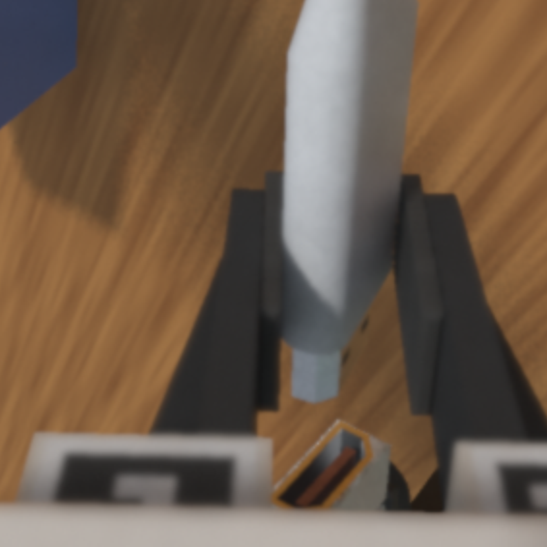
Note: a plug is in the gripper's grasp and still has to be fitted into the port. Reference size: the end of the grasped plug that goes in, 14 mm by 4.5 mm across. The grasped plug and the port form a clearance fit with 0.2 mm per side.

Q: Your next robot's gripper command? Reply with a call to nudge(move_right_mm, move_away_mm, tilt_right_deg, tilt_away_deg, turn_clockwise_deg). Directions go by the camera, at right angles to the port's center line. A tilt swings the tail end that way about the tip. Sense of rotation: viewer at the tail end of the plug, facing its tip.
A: nudge(-0.1, -0.1, 0, 0, 12)
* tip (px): (334, 364)
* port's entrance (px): (327, 471)
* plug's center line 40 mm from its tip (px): (356, 33)
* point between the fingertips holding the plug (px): (340, 219)
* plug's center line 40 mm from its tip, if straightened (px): (353, 33)
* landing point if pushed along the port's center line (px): (327, 470)
